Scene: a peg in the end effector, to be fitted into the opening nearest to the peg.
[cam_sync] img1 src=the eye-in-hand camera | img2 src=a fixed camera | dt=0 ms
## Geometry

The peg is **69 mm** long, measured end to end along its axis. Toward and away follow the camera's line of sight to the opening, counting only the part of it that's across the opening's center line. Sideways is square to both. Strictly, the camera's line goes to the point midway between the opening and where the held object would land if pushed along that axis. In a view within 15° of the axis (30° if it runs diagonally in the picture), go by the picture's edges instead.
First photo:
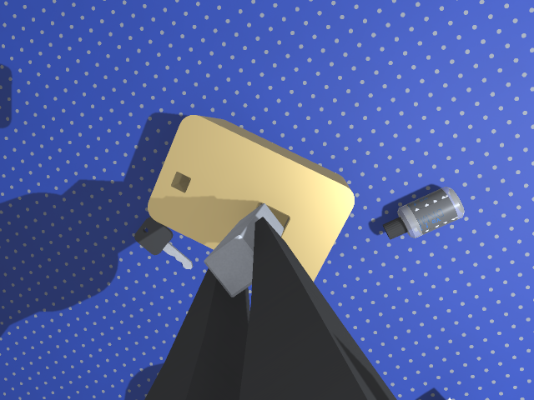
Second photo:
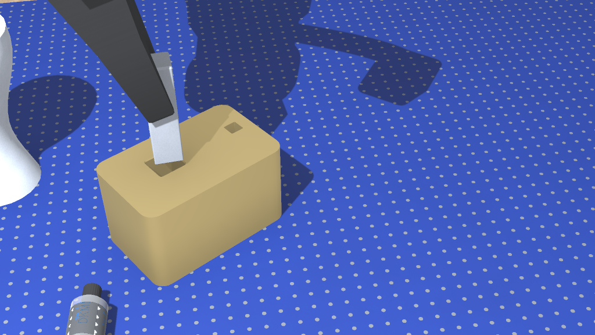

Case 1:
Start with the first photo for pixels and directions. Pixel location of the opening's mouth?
[267, 224]
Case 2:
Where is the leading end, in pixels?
[261, 224]
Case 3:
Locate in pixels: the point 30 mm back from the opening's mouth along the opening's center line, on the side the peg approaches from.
[259, 239]
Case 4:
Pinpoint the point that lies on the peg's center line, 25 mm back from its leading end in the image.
[254, 236]
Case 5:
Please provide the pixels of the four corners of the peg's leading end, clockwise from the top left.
[241, 221], [264, 204], [282, 227], [259, 244]
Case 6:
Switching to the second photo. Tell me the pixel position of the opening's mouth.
[165, 162]
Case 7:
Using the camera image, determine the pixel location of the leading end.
[167, 154]
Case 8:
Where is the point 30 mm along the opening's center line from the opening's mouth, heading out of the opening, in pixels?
[159, 124]
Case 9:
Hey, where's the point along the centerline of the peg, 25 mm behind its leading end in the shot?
[163, 122]
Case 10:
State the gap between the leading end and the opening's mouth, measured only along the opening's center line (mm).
4.7
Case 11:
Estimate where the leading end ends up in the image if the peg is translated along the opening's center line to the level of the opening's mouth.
[168, 160]
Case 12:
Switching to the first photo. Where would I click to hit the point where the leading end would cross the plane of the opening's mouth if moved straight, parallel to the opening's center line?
[262, 222]
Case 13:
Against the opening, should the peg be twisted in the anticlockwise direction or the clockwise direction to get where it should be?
anticlockwise
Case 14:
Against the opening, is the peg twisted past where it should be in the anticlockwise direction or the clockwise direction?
clockwise
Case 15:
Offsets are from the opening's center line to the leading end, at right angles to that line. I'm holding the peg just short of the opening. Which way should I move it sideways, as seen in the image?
Right.
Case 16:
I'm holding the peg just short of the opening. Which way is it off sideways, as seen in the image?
Left.
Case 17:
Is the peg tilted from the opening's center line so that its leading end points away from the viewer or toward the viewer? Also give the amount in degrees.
0 degrees
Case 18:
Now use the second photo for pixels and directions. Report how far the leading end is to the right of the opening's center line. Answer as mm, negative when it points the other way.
+2.4
